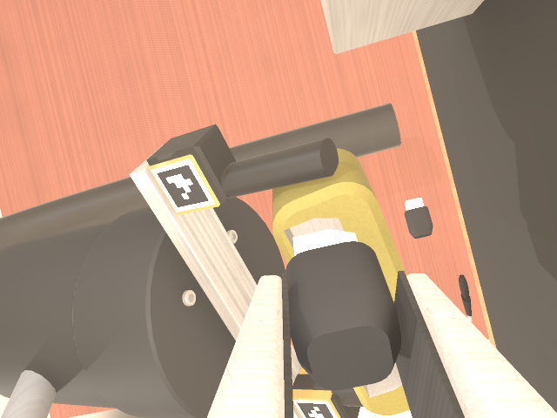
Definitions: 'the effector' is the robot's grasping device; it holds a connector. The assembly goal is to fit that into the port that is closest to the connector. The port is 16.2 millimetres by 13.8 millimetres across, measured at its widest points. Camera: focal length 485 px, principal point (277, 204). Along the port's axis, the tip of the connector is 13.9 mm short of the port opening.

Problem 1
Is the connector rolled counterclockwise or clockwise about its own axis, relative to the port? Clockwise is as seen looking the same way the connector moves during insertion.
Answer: Clockwise
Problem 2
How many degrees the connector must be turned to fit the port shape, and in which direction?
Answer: 10° counterclockwise
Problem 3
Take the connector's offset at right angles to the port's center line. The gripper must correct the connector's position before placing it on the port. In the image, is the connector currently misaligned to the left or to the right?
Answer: To the right
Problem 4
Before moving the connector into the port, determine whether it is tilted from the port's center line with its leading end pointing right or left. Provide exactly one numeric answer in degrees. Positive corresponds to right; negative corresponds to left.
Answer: 0
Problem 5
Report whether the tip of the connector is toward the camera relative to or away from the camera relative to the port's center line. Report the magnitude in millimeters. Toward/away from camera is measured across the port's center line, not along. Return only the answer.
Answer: 5 mm toward
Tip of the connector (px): (329, 259)
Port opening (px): (321, 245)
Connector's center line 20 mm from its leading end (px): (341, 317)
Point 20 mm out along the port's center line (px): (329, 293)
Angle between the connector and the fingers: 1°
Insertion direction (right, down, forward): [-0.01, -0.45, 0.89]
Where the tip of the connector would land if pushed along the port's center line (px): (323, 229)
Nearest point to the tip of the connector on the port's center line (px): (326, 277)
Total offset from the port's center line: 5 mm
